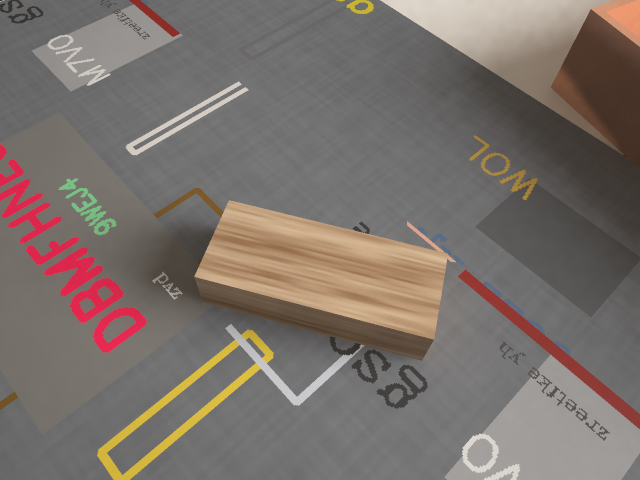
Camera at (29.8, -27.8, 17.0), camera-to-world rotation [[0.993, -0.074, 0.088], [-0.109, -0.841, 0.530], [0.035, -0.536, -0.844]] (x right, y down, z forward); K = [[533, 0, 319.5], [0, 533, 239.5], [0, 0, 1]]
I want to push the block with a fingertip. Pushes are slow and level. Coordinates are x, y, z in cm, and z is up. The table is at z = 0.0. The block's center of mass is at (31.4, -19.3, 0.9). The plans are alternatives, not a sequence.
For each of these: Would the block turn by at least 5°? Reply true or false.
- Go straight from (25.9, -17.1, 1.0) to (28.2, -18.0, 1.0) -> false
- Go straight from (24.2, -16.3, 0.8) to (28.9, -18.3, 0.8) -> false
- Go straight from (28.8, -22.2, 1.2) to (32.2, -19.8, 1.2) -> true
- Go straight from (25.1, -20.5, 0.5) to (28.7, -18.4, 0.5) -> true
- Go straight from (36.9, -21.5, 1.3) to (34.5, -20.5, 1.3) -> false
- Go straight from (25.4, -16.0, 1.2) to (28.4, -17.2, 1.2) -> false
